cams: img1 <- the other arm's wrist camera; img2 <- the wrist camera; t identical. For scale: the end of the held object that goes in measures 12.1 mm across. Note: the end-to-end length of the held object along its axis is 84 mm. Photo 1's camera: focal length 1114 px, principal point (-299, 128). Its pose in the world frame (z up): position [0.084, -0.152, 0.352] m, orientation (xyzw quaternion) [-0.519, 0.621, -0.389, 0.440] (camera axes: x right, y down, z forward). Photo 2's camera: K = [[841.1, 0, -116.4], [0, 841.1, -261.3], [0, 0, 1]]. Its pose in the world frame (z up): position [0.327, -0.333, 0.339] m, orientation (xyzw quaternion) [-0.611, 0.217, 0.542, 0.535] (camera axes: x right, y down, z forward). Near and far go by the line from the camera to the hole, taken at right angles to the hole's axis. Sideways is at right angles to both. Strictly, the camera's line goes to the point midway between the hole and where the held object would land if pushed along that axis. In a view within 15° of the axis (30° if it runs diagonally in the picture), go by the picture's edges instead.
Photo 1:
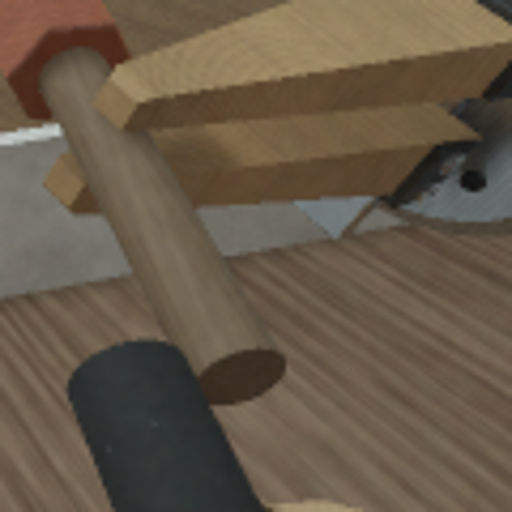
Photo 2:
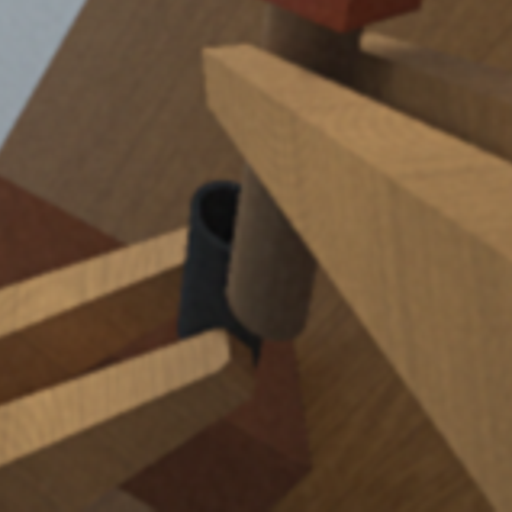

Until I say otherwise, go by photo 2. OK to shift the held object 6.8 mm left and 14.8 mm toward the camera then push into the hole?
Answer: Not yet. That move goes the wrong way. Shift the held object 6.8 mm left and 14.8 mm away from the camera. Then slide it straight in.
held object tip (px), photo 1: (240, 377)
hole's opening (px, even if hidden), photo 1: (126, 378)
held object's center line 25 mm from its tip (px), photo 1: (164, 241)
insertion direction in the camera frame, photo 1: [0.08, 0.64, -0.76]
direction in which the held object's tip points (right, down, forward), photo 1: [0.08, 0.64, -0.76]
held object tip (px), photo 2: (266, 303)
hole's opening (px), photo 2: (235, 216)
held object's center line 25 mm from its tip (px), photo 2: (284, 193)
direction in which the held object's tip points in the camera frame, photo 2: [0.06, 0.93, 0.37]
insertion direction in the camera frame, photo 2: [0.06, 0.92, 0.38]
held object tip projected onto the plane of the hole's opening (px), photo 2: (266, 305)
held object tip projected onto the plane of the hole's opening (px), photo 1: (241, 381)

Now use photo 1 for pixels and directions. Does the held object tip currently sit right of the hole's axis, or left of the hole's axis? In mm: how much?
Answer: 12.7 mm right
